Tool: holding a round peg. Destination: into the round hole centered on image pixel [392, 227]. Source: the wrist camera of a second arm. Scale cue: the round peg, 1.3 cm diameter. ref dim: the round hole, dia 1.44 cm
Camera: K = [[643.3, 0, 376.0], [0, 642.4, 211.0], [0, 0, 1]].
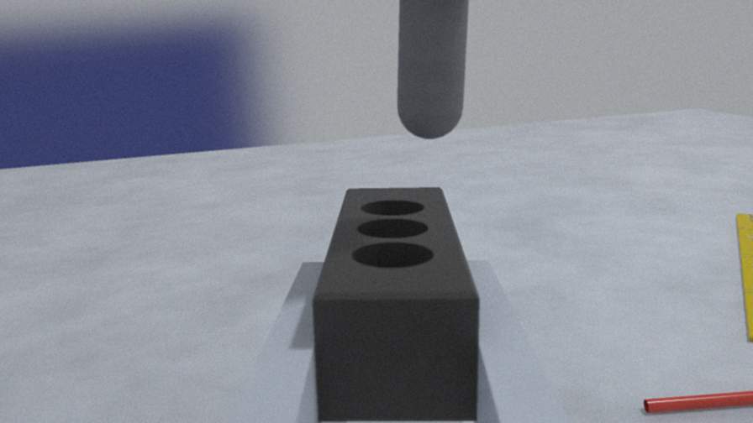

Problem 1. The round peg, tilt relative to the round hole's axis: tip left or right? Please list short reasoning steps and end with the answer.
Tip at (428, 138)
20 mm back along its center line: (432, 34)
If it were straight, that would be at (428, 34)
The difference has a component of 3.7 px right
At about 5.26 px/mm, that's 3.7 / 5.26 = 0.7 mm
Its rear end leans asin(0.7 / 20) = 2° that way, so its tip points left
So: Left

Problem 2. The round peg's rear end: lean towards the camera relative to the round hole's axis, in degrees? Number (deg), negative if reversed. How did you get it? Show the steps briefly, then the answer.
If it were straight, the round peg would be seen about 82° from end-on
It's seen about 80° from end-on
Its rear end leans 82 - 80 = 2° towards the camera, so its tip points away from the camera
So: 2

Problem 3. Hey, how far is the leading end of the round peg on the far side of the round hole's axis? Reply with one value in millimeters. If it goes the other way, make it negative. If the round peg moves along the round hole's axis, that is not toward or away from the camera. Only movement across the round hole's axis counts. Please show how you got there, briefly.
Tip at (428, 138), round hole at (392, 227)
Gap along the axis ≈ 17.2 mm
Pushed straight in, it lands at (428, 221)
Its miss has a component of 6.2 px away from the camera
Scale that way ≈ 1.35 px/mm
Offset = 6.2 / 1.35 = 4.6 mm
So: 4.6

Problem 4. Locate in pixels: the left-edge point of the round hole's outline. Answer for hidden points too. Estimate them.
(356, 228)

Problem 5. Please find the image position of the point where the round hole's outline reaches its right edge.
(428, 227)

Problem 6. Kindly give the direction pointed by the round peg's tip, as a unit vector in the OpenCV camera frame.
[-0.01, 0.96, 0.28]

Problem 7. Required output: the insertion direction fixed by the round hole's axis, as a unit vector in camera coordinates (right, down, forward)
[0.02, 0.97, 0.25]

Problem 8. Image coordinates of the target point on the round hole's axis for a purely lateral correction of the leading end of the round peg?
(391, 142)

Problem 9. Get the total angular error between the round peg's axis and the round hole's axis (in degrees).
3°
